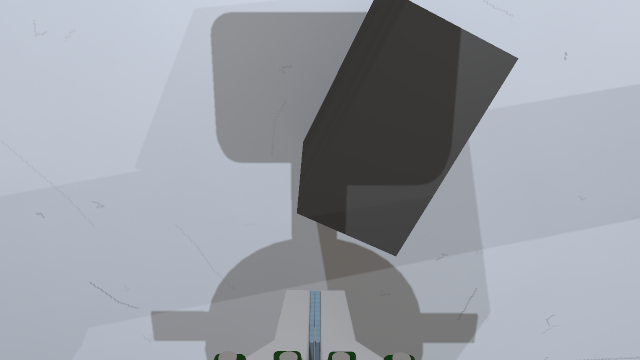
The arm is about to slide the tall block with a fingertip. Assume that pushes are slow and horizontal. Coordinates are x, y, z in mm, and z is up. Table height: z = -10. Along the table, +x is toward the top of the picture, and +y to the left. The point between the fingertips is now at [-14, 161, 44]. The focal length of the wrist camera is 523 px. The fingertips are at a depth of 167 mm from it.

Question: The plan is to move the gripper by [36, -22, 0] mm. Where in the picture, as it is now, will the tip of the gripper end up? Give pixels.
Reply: [391, 219]

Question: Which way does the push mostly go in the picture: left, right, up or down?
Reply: up

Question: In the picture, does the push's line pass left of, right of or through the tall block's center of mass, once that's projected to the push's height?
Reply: Right of it

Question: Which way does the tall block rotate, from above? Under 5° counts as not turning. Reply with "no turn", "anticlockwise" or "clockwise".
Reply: anticlockwise

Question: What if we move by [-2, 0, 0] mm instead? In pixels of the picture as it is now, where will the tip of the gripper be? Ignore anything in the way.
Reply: [315, 325]
